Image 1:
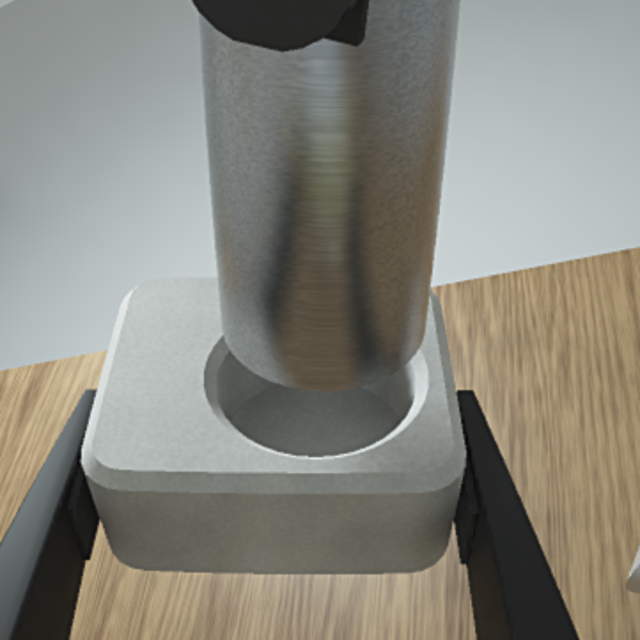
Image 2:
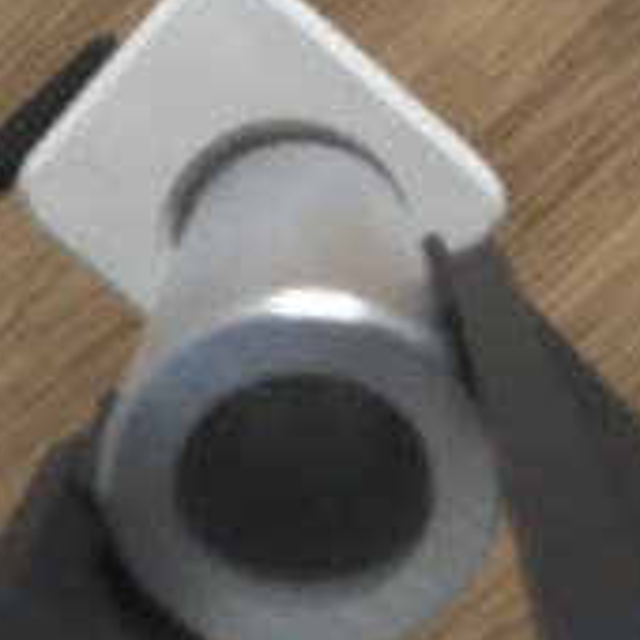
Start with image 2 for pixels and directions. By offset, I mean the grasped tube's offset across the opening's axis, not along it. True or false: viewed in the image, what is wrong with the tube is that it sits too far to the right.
True

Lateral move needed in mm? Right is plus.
-2.1 mm

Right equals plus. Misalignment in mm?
2.1 mm
